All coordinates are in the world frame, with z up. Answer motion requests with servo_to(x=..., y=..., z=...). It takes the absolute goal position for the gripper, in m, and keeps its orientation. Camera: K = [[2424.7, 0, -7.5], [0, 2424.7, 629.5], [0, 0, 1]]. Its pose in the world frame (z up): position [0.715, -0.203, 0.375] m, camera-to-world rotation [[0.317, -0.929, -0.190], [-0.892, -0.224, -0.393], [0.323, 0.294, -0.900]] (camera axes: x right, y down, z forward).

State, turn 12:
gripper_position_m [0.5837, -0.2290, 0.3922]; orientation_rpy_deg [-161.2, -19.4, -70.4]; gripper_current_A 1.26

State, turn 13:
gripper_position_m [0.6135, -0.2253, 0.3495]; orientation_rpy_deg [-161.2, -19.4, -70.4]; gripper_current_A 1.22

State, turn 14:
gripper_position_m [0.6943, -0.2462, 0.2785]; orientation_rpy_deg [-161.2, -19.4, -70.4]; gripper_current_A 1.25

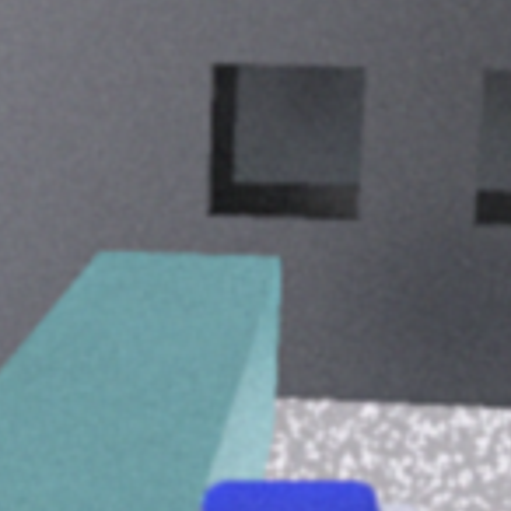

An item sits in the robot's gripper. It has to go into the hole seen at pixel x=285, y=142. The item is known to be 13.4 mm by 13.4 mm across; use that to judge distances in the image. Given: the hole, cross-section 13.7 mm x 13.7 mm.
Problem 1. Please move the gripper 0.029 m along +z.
servo_to(x=0.6943, y=-0.2462, z=0.3075)

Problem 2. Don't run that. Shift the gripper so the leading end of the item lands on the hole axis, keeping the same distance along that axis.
servo_to(x=0.7048, y=-0.2456, z=0.2802)
